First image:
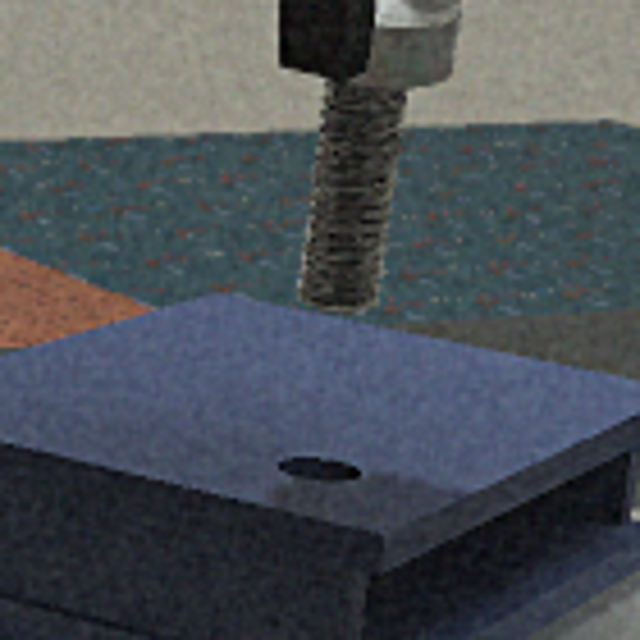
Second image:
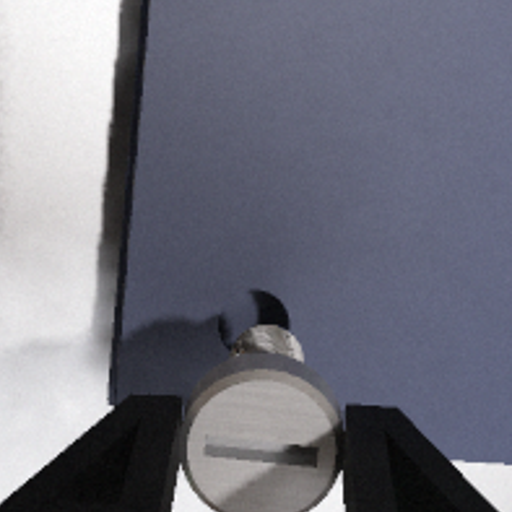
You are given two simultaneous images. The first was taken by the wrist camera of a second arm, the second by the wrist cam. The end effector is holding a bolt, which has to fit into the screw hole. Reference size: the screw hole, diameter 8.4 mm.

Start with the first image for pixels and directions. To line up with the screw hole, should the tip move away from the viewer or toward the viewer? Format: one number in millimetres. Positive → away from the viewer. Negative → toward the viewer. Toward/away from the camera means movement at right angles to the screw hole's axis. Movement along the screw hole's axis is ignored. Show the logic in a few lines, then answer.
The first image: tip at (337, 300), screw hole at (319, 469)
The second image: tip at (266, 358), screw hole at (254, 325)
Let g be the gap along the axis, d the offset away from the first image's camera, and s the offset to the right in the first image
s ≈ 0.0 mm
In the first image it looks 16.0 mm out along the axis: 0.96 g + 0.26 d = 16.0
In the second image it looks -0.6 mm across the axis (right is positive): 0.99 d - 0.15 s = -0.6
Solving: g = 16.8 mm, d = -0.6 mm
Answer: 0.6
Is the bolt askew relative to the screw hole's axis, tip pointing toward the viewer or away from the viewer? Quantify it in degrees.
9° away
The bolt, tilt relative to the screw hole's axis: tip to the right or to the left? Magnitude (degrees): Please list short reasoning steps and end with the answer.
Tip at (337, 300)
20 mm back along its center line: (365, 92)
If it were straight, that would be at (361, 84)
The difference has a component of 5.4 px to the right
At about 10.86 px/mm, that's 5.4 / 10.86 = 0.5 mm
Its tail end leans asin(0.5 / 20) = 1° that way, so its tip points to the left
Answer: 1° left
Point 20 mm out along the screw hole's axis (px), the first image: (341, 265)
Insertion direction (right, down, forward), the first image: [-0.08, 0.90, 0.43]
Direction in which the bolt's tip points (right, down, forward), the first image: [-0.09, 0.82, 0.56]
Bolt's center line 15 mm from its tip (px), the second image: (264, 402)
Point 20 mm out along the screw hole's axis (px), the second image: (275, 363)
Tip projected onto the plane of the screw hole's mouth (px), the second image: (249, 326)
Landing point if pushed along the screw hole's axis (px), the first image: (319, 471)
